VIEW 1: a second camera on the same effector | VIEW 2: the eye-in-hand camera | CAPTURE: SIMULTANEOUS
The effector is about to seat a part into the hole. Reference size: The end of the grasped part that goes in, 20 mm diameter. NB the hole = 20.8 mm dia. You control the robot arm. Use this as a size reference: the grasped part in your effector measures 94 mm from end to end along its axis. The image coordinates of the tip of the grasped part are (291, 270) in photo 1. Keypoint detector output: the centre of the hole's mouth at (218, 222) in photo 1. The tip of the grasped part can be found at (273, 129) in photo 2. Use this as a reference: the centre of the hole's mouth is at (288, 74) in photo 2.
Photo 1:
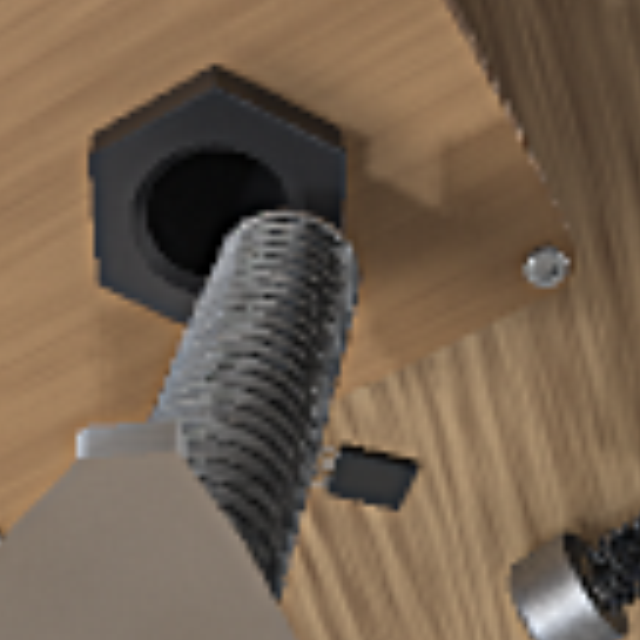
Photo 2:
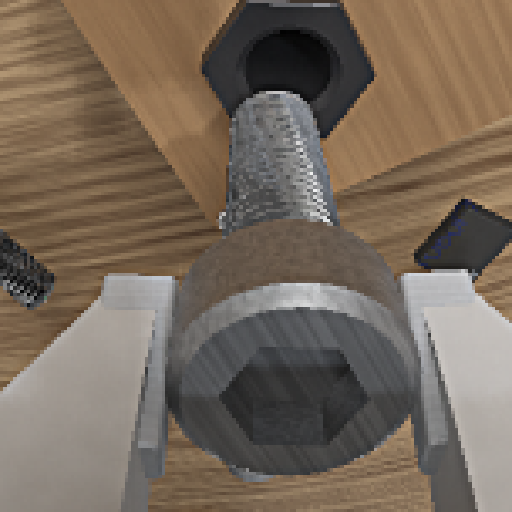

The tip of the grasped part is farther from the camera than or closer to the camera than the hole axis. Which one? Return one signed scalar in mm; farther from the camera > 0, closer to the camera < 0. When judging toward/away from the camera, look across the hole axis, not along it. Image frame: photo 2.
+9.5

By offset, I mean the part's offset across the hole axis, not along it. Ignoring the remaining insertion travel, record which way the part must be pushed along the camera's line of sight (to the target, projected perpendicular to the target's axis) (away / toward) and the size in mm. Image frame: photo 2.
Toward, 9.5 mm

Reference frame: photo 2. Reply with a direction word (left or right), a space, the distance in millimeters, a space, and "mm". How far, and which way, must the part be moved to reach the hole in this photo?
right 4.3 mm

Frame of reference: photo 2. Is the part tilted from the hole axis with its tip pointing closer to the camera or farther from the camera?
farther

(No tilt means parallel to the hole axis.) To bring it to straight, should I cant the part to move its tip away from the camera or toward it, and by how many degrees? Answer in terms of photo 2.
Tip toward the camera, 12°
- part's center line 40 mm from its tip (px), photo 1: (231, 445)
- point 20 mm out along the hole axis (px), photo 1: (217, 294)
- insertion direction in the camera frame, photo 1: [0.04, -0.49, 0.87]
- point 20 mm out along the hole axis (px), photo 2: (292, 118)
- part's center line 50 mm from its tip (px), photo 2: (281, 231)
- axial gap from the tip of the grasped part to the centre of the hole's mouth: 8.5 mm
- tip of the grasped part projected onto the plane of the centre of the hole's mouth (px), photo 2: (272, 110)
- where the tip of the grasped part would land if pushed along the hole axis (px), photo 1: (288, 240)
